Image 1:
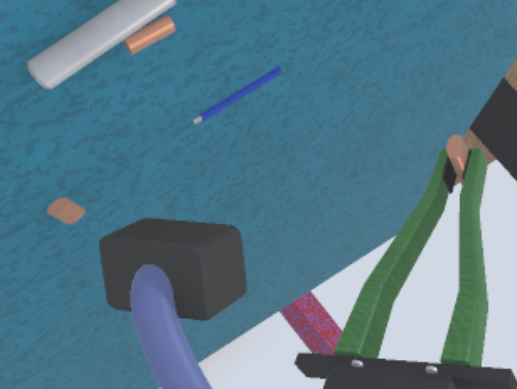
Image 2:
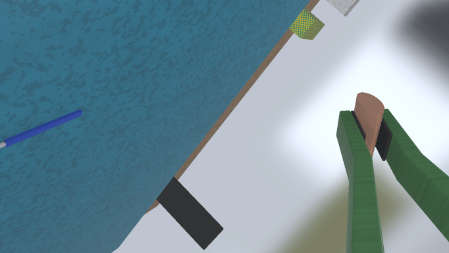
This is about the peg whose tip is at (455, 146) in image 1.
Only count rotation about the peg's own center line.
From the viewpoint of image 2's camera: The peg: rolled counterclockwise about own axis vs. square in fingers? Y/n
Yes
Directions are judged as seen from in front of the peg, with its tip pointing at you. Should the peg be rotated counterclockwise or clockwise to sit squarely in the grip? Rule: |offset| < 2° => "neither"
Clockwise
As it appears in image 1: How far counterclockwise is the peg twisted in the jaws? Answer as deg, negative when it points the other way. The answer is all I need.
12
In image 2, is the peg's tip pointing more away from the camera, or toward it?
Toward
